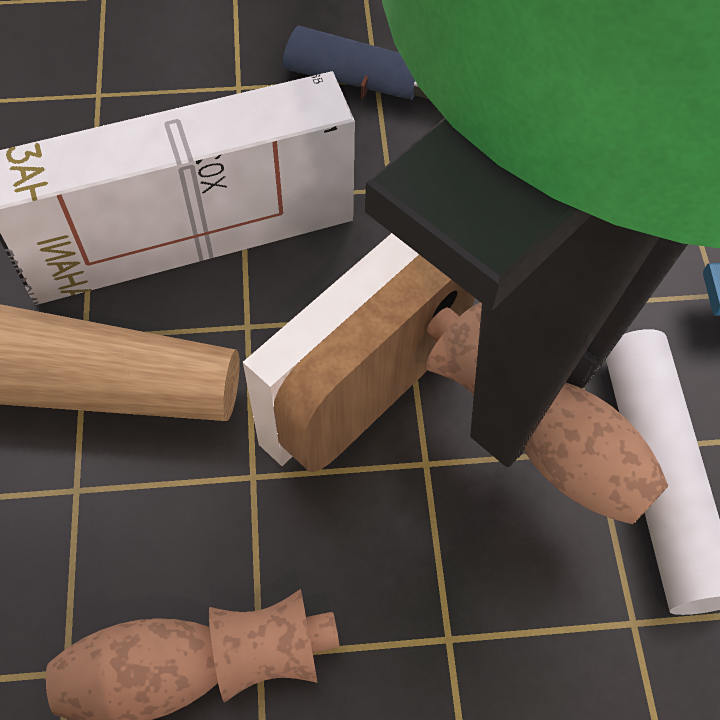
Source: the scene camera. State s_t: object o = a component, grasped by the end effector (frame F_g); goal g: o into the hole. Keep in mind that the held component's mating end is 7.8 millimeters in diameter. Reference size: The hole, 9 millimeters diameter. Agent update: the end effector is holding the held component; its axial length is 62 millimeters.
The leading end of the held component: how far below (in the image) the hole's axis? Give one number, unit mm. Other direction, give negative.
3.6
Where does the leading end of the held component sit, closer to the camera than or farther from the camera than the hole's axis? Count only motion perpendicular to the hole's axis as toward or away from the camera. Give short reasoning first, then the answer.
Tip at [437, 320], hole at [444, 305]
Gap along the axis ≈ 1.8 mm
Pushed straight in, it lands at [431, 315]
Its miss has a component of 4.1 px closer to the camera
Scale that way ≈ 1.22 px/mm
Offset = 4.1 / 1.22 = 3.4 mm
So: Closer
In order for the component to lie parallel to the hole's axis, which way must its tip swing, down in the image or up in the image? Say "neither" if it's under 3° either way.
neither
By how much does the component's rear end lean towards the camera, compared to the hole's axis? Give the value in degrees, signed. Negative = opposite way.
1
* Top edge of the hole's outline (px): [456, 290]
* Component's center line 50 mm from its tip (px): [605, 465]
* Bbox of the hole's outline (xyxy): [432, 290, 457, 321]
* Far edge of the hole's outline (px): [448, 309]
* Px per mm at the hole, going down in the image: 4.3
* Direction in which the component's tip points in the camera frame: [-0.69, -0.64, 0.33]
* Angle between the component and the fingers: 90°
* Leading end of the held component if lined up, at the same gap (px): [450, 310]
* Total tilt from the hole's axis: 3°
